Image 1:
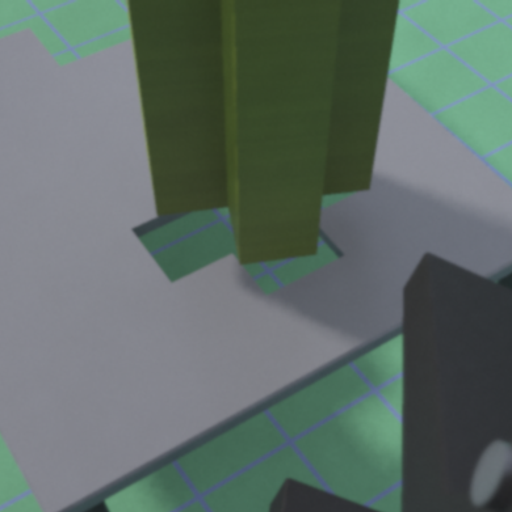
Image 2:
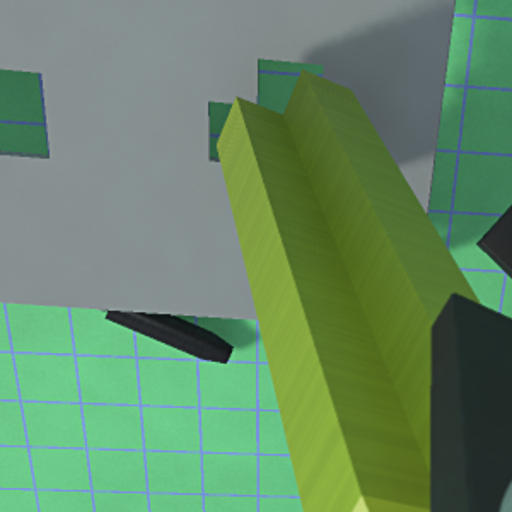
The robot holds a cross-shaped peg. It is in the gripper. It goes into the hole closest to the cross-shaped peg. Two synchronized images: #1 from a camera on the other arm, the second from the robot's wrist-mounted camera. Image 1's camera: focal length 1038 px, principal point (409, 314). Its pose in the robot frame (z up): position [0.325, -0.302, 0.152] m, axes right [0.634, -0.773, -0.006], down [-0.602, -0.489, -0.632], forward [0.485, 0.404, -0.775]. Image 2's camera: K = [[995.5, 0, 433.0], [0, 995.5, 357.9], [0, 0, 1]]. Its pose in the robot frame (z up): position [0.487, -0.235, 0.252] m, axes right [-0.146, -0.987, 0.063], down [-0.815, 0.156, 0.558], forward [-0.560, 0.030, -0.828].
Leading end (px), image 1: (259, 177)
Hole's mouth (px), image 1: (249, 208)
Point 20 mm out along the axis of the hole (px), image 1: (232, 115)
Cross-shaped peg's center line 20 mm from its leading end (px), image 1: (259, 92)
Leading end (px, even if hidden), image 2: (296, 145)
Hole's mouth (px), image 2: (287, 138)
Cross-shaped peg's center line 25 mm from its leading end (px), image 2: (314, 190)
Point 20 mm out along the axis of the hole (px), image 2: (282, 173)
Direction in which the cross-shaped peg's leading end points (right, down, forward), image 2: [-0.26, -0.54, 0.80]
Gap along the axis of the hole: 8 mm
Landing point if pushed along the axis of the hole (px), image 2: (298, 132)
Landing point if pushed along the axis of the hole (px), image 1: (264, 212)
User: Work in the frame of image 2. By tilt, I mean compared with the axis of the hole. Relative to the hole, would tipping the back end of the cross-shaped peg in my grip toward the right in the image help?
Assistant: No
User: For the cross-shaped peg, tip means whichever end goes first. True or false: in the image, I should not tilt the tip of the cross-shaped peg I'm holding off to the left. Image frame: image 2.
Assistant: True
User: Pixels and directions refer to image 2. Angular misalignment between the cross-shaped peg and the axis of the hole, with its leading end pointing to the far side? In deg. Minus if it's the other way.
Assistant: 2
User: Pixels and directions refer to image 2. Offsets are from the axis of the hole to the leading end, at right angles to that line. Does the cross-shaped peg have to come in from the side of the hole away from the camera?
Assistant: No
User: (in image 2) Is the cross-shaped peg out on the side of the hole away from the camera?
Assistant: No
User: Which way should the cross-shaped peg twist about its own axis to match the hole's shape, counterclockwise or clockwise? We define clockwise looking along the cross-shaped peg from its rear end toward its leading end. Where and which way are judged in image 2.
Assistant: Counterclockwise
